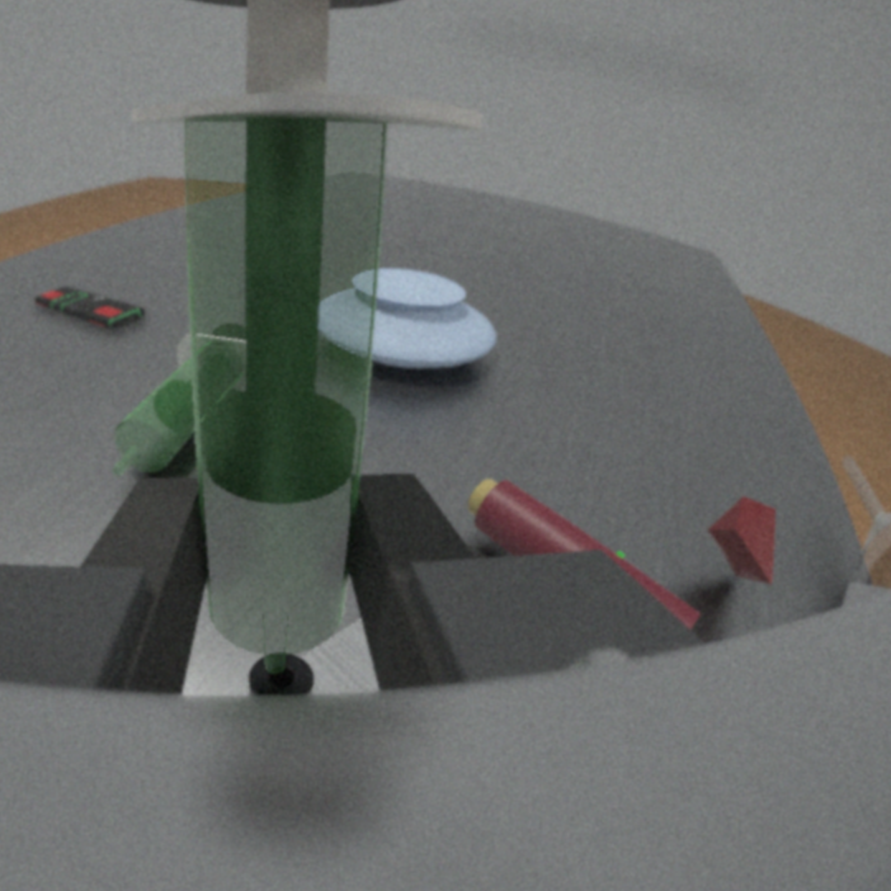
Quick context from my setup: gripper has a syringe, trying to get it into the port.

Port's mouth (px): (281, 676)
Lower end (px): (274, 665)
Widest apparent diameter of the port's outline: 27 px
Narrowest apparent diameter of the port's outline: 21 px
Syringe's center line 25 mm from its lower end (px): (277, 559)
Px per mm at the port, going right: 5.6
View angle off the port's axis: 34°
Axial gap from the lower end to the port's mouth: 4 mm
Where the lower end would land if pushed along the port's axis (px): (274, 676)
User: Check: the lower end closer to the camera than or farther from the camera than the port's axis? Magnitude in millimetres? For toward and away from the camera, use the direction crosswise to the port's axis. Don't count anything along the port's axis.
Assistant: 0 mm
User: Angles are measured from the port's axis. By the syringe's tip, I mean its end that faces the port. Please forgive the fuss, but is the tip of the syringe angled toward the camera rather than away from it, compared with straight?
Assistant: Yes
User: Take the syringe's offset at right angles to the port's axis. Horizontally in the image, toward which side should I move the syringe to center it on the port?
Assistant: The right.
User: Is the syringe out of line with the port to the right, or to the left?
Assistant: left
